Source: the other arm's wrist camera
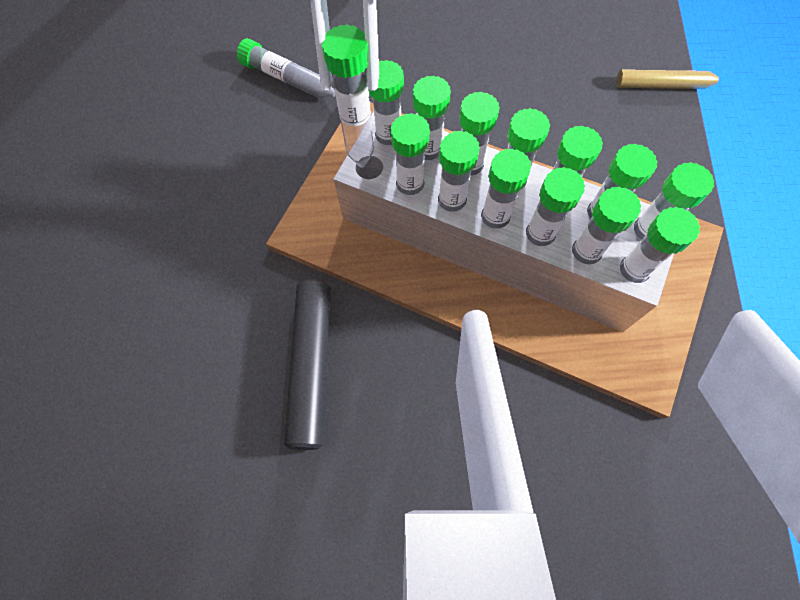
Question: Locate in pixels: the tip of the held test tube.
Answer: (362, 164)
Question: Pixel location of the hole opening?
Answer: (369, 167)
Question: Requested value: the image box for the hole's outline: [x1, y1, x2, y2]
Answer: [355, 155, 383, 179]
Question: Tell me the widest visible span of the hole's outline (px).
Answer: 28
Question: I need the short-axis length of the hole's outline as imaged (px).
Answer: 23
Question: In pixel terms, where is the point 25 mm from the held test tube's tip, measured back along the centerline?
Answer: (358, 136)
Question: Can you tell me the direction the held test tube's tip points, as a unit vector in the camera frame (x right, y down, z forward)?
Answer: [0.03, 0.35, 0.94]
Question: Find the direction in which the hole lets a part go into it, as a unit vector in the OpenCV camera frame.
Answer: [0.03, 0.35, 0.94]
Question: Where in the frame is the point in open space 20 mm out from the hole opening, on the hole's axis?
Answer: (366, 146)
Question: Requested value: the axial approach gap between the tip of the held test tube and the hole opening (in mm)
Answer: 10.6
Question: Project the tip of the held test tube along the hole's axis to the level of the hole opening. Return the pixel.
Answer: (363, 175)
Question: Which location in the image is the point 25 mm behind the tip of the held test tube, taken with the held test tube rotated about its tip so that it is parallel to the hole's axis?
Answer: (358, 136)
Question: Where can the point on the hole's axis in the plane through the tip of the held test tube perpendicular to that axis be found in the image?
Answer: (368, 156)
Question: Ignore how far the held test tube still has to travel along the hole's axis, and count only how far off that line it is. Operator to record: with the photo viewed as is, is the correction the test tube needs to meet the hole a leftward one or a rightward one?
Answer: Rightward
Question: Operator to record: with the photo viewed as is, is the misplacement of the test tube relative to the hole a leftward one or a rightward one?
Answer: Leftward
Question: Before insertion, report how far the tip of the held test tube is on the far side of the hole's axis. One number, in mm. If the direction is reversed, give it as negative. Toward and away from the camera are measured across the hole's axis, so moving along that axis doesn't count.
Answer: -5.1
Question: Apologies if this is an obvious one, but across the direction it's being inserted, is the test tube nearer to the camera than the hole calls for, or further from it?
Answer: nearer
